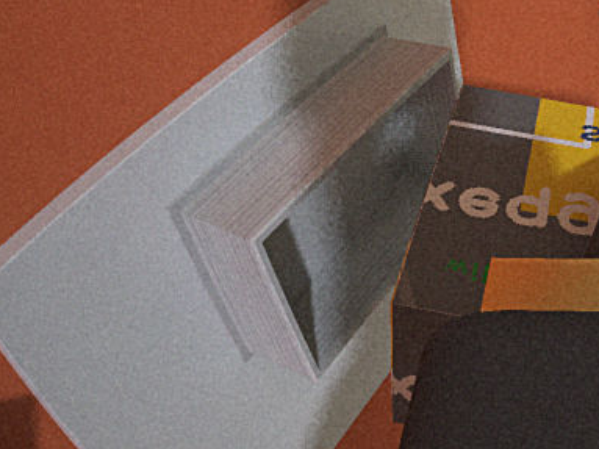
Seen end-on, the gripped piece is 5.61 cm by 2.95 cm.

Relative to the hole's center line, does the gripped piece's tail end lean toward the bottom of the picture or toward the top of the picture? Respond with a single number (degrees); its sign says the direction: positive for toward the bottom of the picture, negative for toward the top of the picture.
-6.3

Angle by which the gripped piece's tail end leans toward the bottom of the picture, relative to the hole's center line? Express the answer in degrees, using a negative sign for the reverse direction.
-6.3

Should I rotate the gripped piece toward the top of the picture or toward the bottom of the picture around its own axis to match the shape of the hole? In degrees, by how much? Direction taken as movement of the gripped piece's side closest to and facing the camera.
down, 3.5°

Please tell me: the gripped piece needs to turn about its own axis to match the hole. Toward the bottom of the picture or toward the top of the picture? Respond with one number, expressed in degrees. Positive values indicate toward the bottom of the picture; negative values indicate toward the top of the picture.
3.5

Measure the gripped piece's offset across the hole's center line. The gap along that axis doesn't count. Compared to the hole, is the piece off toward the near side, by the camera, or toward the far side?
Toward the near side, 14.9 mm.

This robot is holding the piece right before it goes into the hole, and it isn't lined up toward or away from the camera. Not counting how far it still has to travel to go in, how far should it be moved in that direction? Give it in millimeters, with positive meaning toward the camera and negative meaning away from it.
-14.9 mm

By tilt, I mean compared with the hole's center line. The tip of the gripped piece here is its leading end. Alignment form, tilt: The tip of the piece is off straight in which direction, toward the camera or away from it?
The tip is off straight by 23.5° toward the camera.

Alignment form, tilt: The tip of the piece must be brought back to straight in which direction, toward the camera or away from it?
The tip must be brought back 23.5° away from the camera.
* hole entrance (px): [384, 208]
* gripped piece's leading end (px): [426, 241]
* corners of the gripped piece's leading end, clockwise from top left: [461, 84], [450, 202], [392, 422], [389, 302]
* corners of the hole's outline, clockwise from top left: [261, 242], [449, 59], [471, 184], [319, 371]
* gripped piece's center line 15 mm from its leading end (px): [511, 256]
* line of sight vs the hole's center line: 56.2°
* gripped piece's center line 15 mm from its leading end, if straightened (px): [501, 264]
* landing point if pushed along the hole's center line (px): [336, 212]
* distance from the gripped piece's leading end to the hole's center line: 15.3 mm
